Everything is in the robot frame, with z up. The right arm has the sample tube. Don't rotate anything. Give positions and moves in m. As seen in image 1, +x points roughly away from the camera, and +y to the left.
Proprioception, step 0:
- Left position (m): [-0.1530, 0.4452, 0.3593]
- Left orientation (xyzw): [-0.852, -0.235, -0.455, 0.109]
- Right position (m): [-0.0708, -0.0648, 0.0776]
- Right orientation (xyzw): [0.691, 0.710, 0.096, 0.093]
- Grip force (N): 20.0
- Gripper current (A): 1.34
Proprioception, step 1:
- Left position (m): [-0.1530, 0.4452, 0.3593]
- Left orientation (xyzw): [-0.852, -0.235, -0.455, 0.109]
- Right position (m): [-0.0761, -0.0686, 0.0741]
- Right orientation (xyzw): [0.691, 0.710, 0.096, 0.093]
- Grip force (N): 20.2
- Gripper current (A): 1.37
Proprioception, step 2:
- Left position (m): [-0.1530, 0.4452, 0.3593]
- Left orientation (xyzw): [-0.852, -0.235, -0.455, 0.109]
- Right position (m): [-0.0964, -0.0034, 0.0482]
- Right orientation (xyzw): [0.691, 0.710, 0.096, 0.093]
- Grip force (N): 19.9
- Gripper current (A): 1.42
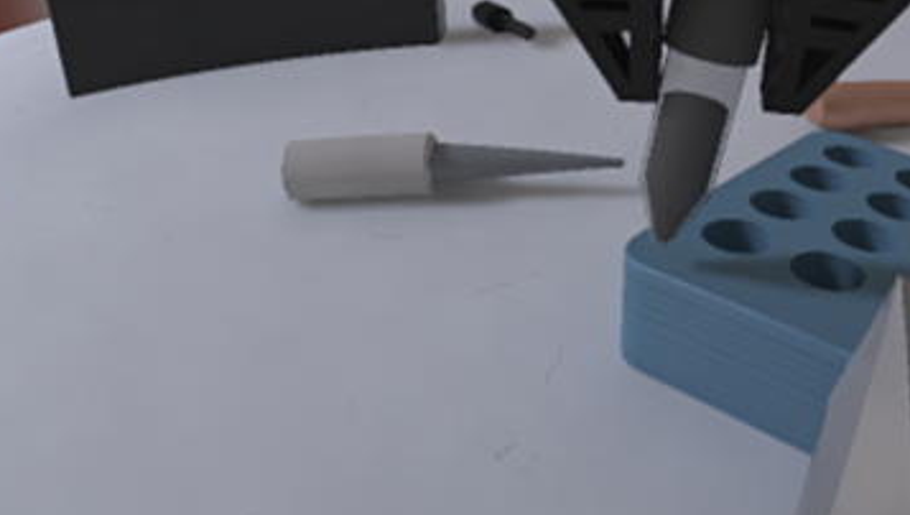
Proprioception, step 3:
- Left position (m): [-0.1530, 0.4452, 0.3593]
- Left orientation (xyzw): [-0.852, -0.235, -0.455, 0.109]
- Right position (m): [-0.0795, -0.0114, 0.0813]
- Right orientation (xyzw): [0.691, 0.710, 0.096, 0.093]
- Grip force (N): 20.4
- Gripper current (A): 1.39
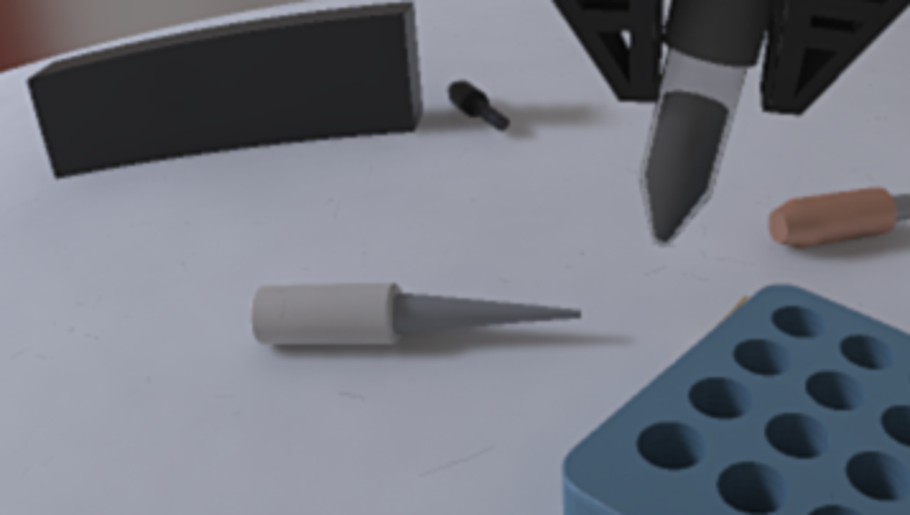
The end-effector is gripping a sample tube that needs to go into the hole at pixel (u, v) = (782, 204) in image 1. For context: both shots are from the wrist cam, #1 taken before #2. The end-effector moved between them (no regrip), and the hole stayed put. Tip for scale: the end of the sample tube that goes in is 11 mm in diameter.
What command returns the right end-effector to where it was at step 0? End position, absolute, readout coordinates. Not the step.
[-0.0708, -0.0648, 0.0776]
